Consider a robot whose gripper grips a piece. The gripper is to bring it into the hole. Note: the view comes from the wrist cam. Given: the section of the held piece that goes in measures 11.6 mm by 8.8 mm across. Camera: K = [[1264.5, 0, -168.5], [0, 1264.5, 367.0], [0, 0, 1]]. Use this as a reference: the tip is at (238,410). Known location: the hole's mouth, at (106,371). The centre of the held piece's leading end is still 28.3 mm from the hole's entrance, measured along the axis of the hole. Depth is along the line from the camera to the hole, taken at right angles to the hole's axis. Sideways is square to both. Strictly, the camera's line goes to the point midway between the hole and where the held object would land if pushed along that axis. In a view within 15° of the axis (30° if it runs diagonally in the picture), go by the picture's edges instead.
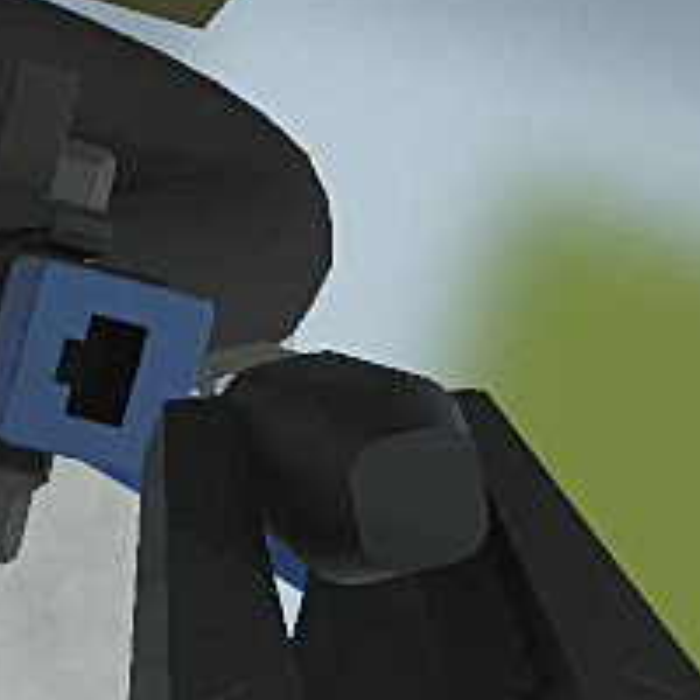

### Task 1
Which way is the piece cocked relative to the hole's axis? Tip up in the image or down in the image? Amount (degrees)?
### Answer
2° up
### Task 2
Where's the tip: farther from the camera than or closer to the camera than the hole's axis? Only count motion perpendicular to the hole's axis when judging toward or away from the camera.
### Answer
Farther
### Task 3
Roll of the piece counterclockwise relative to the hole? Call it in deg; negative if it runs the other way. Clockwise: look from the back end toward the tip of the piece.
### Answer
28
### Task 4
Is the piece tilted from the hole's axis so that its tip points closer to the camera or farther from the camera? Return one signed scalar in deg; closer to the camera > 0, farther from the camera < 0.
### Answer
-3
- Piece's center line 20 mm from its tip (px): (323,452)
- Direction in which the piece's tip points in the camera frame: [0.00, -0.12, 0.99]
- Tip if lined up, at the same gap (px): (192,406)
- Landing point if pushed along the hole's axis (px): (143,374)
